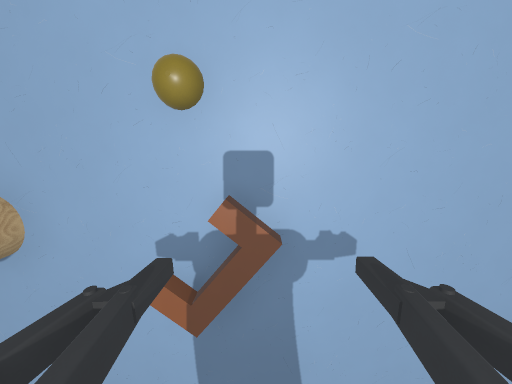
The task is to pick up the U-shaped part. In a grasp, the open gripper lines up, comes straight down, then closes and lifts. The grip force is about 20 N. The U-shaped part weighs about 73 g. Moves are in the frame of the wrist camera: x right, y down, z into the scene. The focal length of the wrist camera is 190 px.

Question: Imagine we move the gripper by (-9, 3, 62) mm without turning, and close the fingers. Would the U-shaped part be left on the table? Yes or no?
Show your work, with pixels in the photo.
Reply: Open fingertips: (193, 242) and (309, 240)
Their height above the table: 4 mm
Way in: clear.
The fingers overlap it by 13 mm from their tips.
Width at the pads: 38 mm
Once gripped, the pads press on it about 20° from head-on.
Weight: about 73 g
Center of mass: (218, 272), 45 mm horizontally from the middle of where it's gripped
The pads can hold that.
Answer: No

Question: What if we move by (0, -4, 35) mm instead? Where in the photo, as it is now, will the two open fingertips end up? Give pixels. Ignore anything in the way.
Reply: (193, 243) and (330, 241)

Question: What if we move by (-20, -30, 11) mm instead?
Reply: (149, 212) and (314, 209)

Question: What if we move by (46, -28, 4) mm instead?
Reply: (253, 216) and (432, 213)

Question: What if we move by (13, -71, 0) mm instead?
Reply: (195, 143) and (379, 138)

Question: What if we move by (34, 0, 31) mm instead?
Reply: (237, 249) and (380, 248)

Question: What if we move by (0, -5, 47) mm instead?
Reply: (197, 237) and (325, 235)

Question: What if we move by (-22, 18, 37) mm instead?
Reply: (165, 270) and (301, 269)

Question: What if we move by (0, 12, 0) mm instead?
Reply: (173, 287) and (355, 286)
